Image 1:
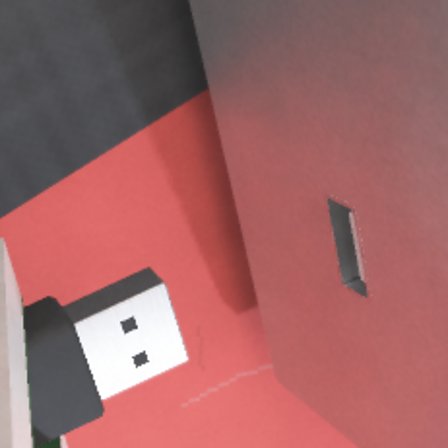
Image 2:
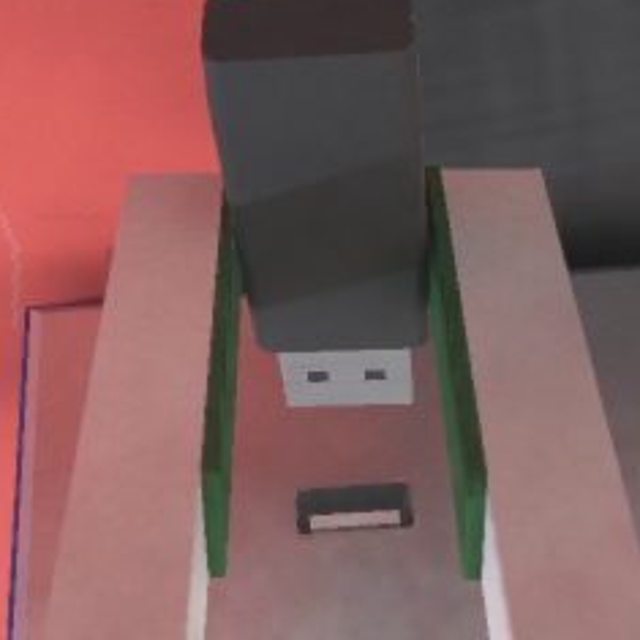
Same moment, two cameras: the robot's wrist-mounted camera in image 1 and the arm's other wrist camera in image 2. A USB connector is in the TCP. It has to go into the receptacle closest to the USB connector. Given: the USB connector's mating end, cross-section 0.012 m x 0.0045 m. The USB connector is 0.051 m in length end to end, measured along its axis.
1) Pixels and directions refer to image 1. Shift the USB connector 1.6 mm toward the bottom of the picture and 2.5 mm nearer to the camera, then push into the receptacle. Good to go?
No. Swing the USB connector's back end 4° nearer to the camera, pivoting on its leading end. Twist it 4° anticlockwise, as seen from its back end. Then make that move, and push it straight in.
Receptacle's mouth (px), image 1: [347, 248]
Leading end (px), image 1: [169, 312]
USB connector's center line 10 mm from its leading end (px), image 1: [94, 347]
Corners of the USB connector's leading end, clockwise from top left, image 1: [149, 264], [166, 282], [189, 360], [173, 341]
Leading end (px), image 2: [349, 385]
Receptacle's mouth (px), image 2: [353, 508]
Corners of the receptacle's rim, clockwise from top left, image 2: [294, 489], [408, 482], [414, 526], [298, 534]
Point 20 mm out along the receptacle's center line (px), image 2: [354, 425]
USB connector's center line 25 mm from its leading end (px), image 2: [331, 233]
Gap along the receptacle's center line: 22.5 mm
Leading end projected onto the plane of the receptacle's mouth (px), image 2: [349, 481]
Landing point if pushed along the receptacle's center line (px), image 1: [332, 240]
